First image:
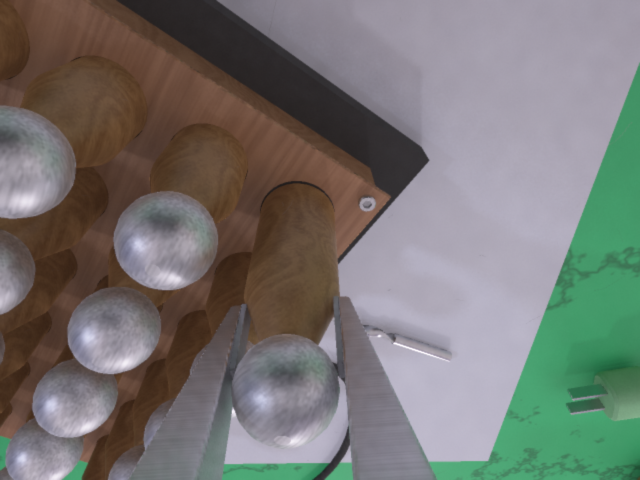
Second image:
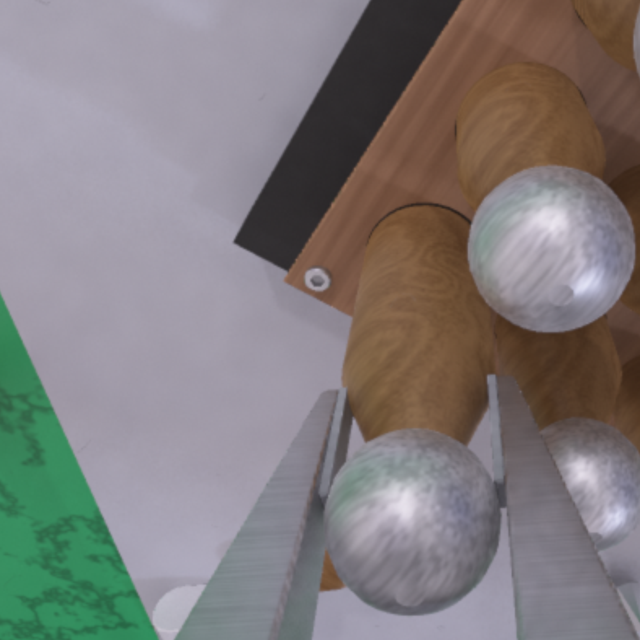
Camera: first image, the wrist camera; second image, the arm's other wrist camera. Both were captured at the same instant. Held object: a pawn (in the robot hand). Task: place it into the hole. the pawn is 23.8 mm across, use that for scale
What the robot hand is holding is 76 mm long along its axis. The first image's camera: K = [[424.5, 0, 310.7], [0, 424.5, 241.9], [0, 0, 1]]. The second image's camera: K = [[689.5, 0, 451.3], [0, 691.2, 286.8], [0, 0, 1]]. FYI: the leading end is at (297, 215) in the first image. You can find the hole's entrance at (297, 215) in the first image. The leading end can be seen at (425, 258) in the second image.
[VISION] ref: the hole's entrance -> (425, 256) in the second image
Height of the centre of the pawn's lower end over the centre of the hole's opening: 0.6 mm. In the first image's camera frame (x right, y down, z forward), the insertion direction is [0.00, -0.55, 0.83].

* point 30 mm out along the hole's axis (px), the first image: (294, 271)
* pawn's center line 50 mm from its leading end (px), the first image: (289, 332)
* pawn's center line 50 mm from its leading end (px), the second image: (417, 432)
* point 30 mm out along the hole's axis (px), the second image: (420, 349)
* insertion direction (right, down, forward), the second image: [0.00, -0.55, 0.83]
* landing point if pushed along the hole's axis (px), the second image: (425, 257)
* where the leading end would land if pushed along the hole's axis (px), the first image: (297, 214)
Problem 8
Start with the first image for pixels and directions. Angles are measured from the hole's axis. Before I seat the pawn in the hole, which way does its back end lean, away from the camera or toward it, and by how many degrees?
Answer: Away from the camera, by 2 degrees.
